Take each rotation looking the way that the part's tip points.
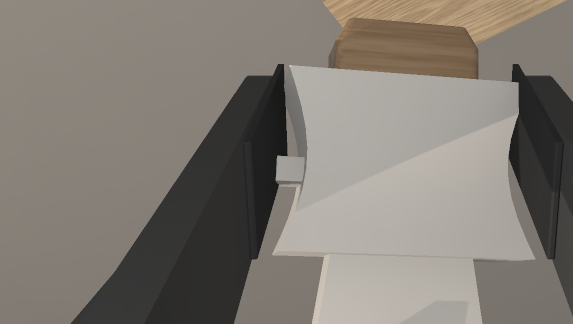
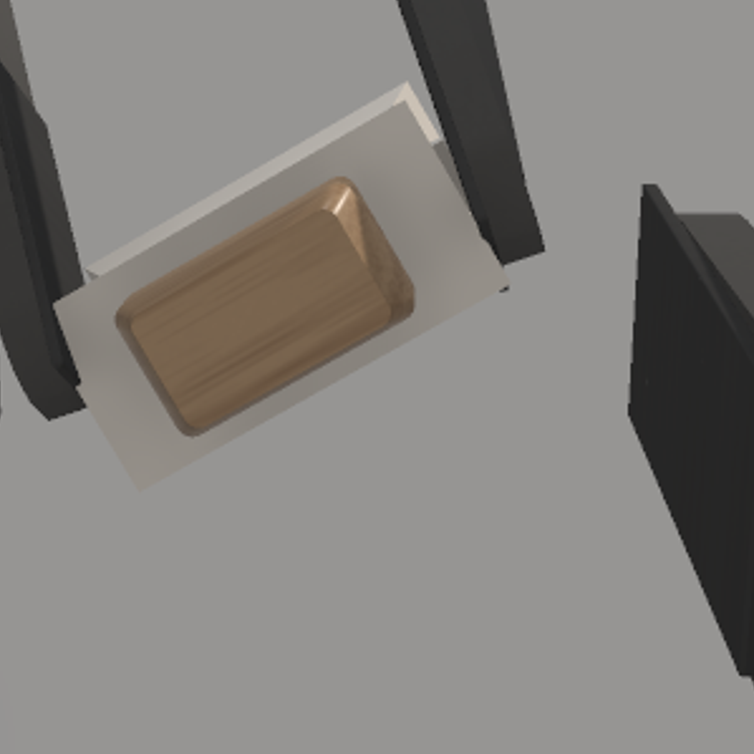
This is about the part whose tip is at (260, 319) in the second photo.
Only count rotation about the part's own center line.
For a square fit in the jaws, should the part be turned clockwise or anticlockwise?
anticlockwise
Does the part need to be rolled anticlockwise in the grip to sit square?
yes
